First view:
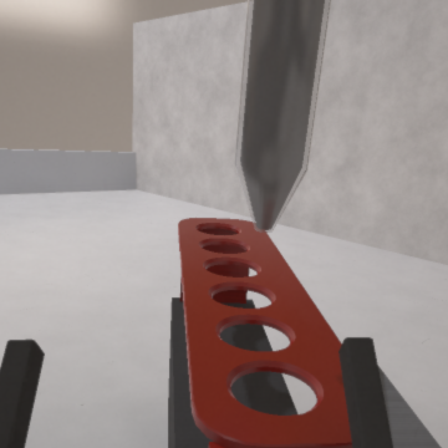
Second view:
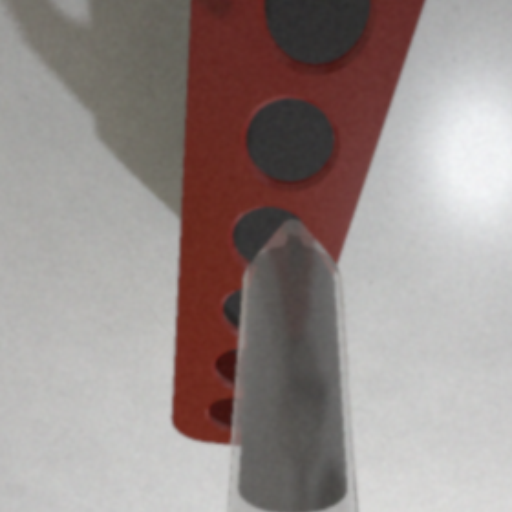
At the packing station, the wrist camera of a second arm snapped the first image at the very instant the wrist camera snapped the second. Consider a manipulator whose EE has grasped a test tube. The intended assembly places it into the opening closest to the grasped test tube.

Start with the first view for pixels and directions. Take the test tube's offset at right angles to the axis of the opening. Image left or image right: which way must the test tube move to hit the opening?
Image right
